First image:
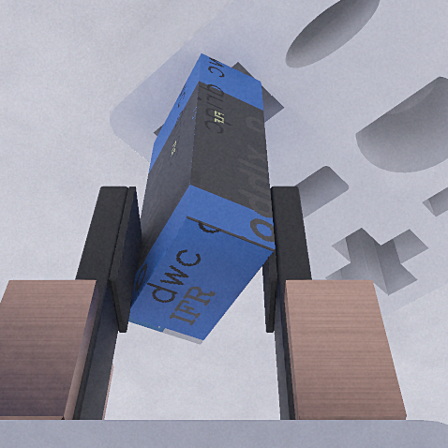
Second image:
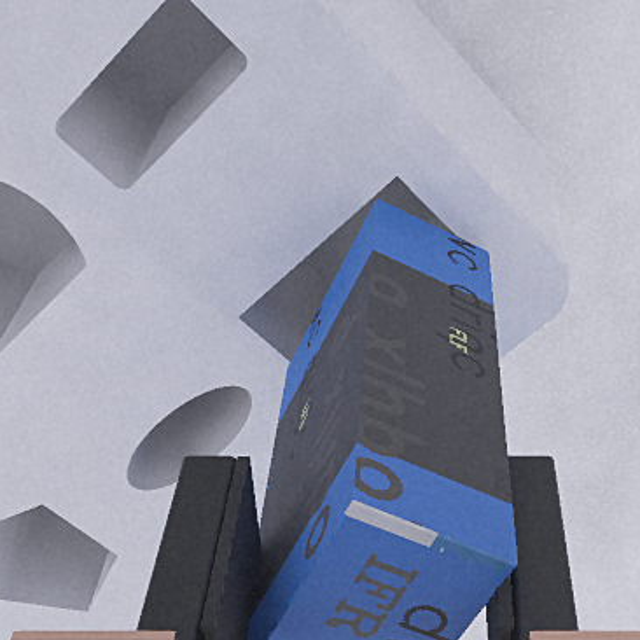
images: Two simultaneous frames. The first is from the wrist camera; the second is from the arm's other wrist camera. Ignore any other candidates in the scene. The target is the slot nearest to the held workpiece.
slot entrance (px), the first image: (217, 120)
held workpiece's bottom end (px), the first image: (205, 112)
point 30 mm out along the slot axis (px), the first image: (216, 174)
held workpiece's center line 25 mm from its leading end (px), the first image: (202, 155)
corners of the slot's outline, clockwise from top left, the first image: (153, 132), (238, 61), (284, 107), (200, 171)
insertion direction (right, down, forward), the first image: [0.00, -0.64, 0.77]
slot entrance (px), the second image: (361, 293)
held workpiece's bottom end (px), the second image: (384, 311)
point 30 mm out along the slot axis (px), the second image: (351, 385)
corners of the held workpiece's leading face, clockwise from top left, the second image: (377, 197), (488, 251), (390, 410), (287, 366)
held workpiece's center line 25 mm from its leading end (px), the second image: (379, 390)
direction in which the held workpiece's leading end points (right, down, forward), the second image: [0.00, -0.62, 0.78]
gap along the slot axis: 0.5 mm
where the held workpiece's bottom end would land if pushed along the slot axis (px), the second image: (384, 309)
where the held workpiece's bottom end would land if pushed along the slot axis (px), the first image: (205, 112)
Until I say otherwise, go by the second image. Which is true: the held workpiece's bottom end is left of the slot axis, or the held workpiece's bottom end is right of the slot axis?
right
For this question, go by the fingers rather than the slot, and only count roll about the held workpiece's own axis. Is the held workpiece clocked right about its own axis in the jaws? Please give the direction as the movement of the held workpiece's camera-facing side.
yes
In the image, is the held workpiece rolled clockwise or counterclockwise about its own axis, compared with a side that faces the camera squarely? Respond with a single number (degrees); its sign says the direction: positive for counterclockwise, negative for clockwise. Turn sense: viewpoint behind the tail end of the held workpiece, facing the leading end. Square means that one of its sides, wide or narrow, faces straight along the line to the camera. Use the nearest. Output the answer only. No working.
-23.3
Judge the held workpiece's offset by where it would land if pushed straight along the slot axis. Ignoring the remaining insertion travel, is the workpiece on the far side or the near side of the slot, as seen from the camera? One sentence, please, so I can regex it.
It is on the far side.
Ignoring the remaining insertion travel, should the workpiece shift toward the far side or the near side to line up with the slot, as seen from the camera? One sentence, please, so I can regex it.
It should shift toward the near side.
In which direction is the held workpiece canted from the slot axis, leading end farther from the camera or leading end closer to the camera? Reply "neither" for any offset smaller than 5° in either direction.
neither
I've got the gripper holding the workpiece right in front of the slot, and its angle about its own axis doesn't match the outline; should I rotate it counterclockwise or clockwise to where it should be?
Rotate it 19.8° clockwise.
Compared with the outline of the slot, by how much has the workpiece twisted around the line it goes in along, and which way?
Anticlockwise, 19.8°.
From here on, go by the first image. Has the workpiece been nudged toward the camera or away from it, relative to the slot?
Toward it
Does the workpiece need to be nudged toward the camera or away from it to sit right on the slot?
Away from it
